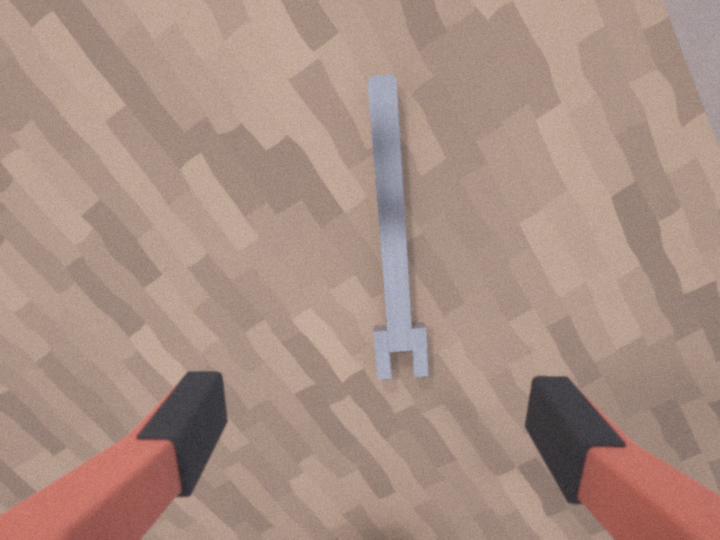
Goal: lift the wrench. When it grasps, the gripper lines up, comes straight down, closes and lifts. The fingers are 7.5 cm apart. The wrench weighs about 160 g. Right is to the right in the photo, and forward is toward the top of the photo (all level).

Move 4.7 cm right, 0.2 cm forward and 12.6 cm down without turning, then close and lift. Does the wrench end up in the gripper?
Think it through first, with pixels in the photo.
Open fingertips: [387, 256] and [523, 258]
Their height above the table: 0.1 cm
Way in: a finger hits the wrench at [386, 272].
Answer: No.
